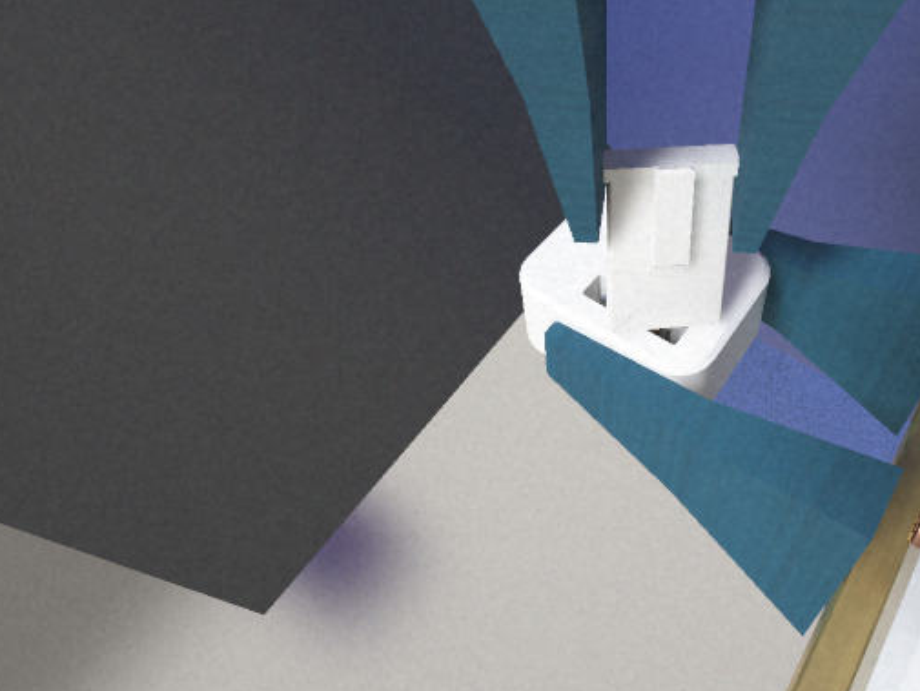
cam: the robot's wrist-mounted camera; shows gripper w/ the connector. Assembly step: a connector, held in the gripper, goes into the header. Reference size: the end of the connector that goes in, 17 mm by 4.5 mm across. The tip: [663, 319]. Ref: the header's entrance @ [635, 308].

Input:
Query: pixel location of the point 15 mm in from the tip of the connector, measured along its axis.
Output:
[667, 240]
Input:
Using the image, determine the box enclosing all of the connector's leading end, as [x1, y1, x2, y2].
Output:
[606, 305, 720, 334]
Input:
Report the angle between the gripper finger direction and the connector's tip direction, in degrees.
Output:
13
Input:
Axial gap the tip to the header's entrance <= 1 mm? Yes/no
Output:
yes
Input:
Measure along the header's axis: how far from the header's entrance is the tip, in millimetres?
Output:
1 mm
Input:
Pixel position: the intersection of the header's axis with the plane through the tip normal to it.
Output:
[635, 305]
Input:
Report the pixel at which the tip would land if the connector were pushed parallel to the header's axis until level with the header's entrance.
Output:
[663, 322]
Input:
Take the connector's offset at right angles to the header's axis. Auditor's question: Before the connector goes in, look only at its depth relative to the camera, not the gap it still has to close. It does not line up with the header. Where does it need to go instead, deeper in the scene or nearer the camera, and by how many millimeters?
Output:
Deeper in the scene, 2 mm
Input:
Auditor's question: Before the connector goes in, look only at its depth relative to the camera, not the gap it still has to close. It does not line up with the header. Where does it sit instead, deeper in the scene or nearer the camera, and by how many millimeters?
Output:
Nearer the camera, 2 mm
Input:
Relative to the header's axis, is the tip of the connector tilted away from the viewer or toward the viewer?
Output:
toward
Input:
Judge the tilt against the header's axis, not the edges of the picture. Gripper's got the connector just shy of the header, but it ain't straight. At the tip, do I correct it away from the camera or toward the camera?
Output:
Away
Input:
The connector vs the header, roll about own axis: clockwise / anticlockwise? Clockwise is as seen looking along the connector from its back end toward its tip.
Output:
anticlockwise
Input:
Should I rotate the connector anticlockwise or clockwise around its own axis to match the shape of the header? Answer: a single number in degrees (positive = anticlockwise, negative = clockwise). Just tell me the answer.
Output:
-41
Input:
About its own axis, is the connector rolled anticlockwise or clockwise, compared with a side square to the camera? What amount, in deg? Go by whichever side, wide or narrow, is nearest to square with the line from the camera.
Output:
11 deg anticlockwise
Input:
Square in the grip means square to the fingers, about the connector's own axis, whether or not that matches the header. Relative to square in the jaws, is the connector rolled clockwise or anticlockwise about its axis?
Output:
anticlockwise
